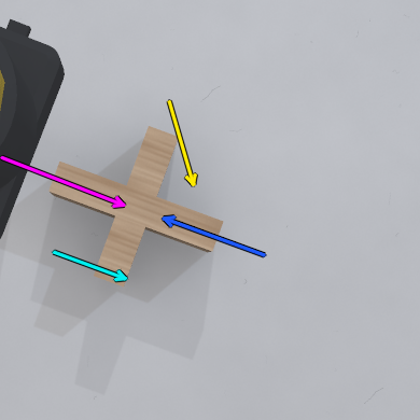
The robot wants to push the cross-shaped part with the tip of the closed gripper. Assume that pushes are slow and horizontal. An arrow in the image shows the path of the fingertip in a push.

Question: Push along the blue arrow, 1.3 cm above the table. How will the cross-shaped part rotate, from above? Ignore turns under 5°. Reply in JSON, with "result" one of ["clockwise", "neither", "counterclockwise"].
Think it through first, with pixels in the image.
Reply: The push goes from (263, 255) to (164, 218).
In the image, it goes mostly left.
The center of mass is at (136, 208).
The push's line passes through the center of mass.
Pushing left, through the center of mass, slides it with almost no turn.
Answer: {"result": "neither"}
